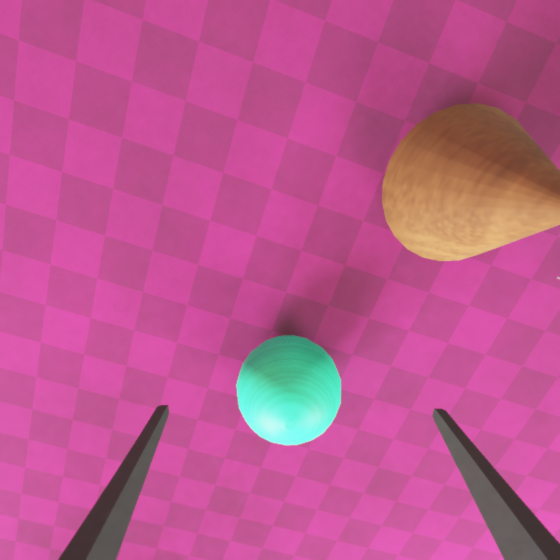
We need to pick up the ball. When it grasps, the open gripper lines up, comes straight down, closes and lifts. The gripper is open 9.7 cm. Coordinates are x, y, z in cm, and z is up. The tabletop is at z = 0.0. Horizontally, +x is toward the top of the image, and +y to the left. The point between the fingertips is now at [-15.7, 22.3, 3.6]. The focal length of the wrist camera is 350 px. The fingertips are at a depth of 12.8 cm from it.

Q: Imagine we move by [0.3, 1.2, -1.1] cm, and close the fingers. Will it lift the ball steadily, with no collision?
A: Yes

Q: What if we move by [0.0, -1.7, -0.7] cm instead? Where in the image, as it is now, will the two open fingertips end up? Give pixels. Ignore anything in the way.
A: [217, 396] and [468, 399]

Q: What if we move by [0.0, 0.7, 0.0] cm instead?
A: [149, 409] and [414, 412]

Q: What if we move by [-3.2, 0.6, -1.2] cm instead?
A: [171, 451] and [396, 454]
